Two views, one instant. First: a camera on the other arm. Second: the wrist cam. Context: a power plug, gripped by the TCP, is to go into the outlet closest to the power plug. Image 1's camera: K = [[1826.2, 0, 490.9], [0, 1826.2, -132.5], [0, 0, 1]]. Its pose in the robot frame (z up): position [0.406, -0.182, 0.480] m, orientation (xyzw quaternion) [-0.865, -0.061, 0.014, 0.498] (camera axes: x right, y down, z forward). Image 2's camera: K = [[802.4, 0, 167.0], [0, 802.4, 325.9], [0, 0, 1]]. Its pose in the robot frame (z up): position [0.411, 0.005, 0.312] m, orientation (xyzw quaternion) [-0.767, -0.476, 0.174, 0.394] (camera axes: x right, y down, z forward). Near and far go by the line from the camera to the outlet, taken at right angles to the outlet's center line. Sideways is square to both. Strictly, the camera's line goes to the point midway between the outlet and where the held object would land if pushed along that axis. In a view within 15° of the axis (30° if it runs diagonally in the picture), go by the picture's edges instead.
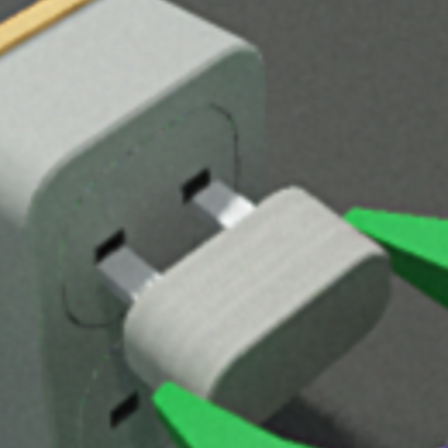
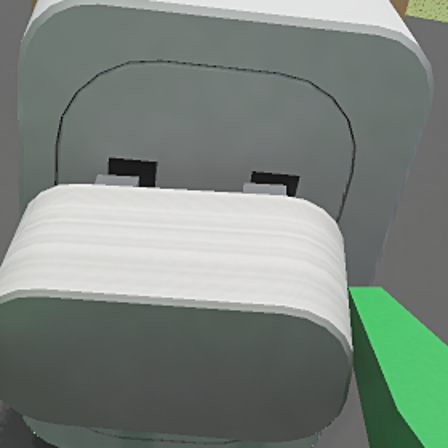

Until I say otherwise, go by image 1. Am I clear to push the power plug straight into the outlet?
No. Swing the power plug's tail end 7 degrees up in the image, pivoting on its leading end. Roll it 6 degrees clockwise, as seen from its tail end. Move the power plug 0.15 cm up in the image and 0.12 cm farther from the camera. Then guide it straight in.
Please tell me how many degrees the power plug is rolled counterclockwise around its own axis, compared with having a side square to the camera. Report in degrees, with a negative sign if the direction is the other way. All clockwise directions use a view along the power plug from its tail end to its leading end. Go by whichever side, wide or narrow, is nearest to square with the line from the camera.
-27
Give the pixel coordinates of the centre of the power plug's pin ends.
[158, 228]
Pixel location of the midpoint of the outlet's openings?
[154, 216]
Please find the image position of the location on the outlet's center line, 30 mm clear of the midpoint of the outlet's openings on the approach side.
[275, 286]
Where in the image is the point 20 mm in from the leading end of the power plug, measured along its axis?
[230, 286]
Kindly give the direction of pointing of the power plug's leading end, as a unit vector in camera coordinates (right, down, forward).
[-0.74, -0.41, 0.54]
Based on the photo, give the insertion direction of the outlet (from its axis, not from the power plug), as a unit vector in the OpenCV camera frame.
[-0.81, -0.32, 0.49]
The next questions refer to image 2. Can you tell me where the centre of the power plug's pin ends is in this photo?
[191, 189]
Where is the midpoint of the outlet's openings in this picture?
[202, 181]
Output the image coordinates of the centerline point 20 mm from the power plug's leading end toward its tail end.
[177, 270]
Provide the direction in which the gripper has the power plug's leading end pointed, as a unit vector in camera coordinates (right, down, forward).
[0.11, -0.66, 0.74]
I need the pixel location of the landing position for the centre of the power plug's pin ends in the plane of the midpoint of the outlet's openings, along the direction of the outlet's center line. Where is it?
[190, 179]
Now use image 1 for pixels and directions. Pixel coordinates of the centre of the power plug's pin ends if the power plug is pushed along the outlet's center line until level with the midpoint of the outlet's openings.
[146, 221]
